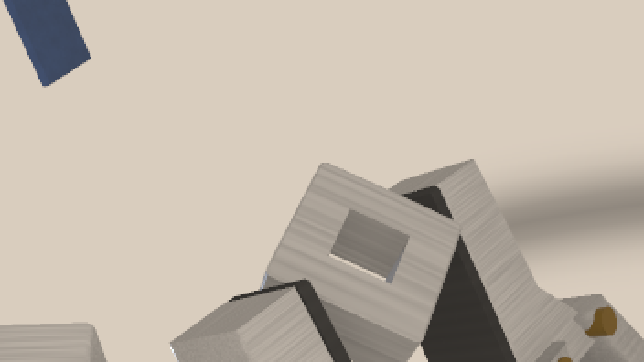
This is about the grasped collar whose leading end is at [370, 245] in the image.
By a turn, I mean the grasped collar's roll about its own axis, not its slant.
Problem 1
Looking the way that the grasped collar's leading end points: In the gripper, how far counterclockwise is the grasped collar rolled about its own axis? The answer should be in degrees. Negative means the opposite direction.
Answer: -22

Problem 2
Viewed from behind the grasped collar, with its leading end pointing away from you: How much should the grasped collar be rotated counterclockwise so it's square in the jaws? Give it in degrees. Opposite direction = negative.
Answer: 22

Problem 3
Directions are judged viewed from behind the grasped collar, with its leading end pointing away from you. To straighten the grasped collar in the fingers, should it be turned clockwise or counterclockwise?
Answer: counterclockwise

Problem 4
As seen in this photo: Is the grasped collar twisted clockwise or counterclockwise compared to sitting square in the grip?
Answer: counterclockwise
